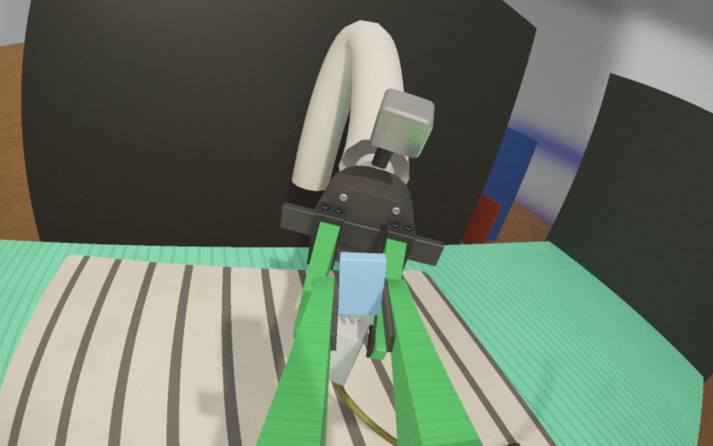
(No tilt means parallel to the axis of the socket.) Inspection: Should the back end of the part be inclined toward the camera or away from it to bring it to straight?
The back end should be inclined 2° toward the camera.
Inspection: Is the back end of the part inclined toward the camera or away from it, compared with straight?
The back end is inclined 2° away from the camera.
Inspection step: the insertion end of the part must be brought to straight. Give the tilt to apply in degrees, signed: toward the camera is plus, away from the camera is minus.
-2°
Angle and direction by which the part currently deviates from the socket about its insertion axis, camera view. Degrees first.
19° counterclockwise
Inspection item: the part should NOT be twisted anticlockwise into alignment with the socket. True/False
True
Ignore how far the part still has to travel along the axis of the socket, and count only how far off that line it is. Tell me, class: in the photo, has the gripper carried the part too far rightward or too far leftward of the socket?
It has carried it too far rightward.
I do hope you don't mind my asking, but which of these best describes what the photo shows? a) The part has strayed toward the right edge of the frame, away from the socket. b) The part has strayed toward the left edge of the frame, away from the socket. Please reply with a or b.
a
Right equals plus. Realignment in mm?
-5.1 mm
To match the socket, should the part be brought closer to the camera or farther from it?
Farther
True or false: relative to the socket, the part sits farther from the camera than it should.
False
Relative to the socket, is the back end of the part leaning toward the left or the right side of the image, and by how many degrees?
Toward the left side, 10 degrees
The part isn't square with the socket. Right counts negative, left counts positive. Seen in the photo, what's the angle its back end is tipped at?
10°
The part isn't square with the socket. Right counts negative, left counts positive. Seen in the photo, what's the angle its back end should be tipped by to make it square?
-10°
